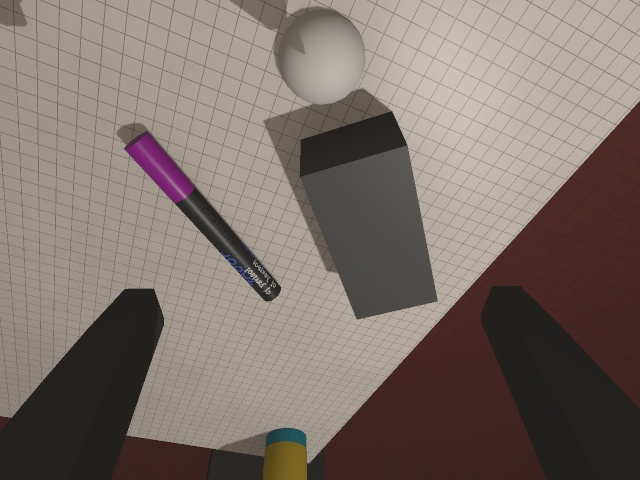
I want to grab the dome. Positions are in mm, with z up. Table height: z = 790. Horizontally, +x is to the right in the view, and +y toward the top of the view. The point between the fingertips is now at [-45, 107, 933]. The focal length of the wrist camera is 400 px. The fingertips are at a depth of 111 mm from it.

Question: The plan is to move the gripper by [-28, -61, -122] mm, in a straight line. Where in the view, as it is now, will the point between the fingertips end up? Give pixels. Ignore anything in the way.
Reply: [270, 223]

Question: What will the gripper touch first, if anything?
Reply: The plastic block
